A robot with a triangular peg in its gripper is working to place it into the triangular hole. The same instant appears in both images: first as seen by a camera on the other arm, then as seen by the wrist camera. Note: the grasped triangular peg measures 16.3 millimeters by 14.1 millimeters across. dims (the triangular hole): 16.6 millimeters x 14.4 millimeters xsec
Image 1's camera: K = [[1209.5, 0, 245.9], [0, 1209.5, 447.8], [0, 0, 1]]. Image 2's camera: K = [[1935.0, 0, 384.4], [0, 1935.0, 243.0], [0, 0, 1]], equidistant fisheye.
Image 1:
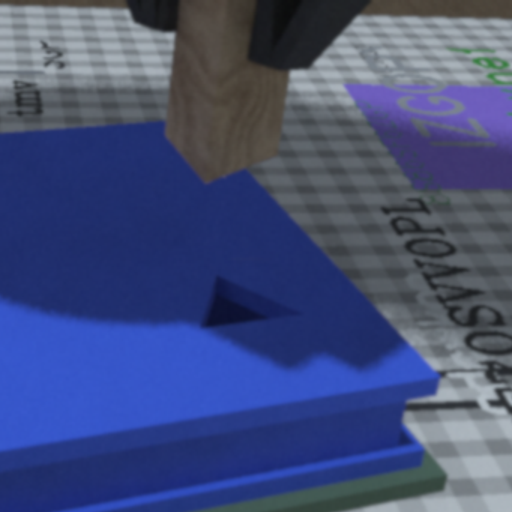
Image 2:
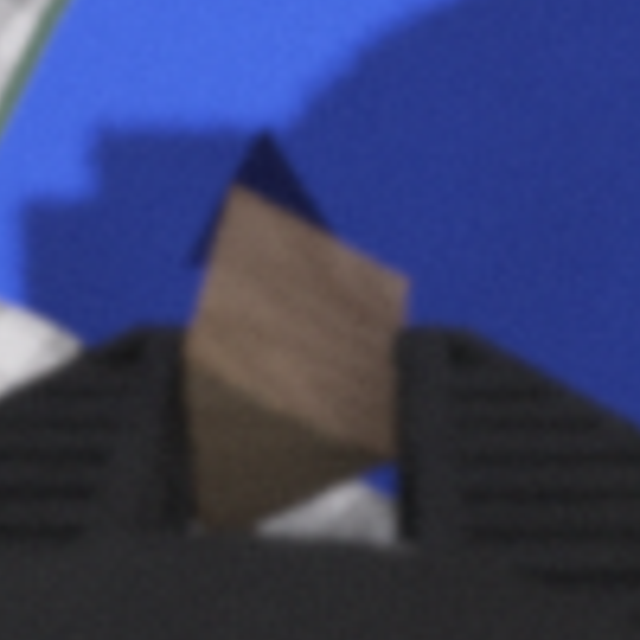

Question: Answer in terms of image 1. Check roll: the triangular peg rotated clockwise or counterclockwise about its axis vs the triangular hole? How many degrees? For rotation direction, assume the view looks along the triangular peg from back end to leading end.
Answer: Counterclockwise, 29 degrees

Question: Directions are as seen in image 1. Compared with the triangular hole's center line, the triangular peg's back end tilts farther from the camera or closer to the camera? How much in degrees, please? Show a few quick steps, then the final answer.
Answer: If it were straight, the triangular peg would be seen about 67° from end-on
It's seen about 68° from end-on
Its back end leans 68 - 67 = 1° farther from the camera, so its leading end points closer to the camera
=> Farther, 1 degree

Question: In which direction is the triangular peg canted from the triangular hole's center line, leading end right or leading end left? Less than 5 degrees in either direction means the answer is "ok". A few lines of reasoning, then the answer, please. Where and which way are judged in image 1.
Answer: Leading end at x=215, y=159
20 mm back along its center line: x=233, y=13
If it were straight, that would be at x=226, y=13
The difference has a component of 7.2 px right
At about 7.75 px/mm, that's 7.2 / 7.75 = 0.9 mm
Its back end leans asin(0.9 / 20) = 3° that way, so its leading end points left
=> ok
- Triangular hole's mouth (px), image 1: x=240, y=305
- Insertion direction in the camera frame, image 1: [-0.09, 0.80, 0.59]
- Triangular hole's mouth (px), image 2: x=267, y=219
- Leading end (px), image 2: x=294, y=276
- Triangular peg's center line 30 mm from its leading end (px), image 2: x=258, y=458
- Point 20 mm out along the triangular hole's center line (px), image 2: x=250, y=302
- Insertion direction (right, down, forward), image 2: [0.01, -0.36, 0.93]
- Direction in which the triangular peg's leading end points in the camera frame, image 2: [0.04, -0.40, 0.92]
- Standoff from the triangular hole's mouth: 23.0 mm
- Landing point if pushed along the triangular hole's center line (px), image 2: x=308, y=183
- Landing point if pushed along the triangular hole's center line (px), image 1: x=204, y=304
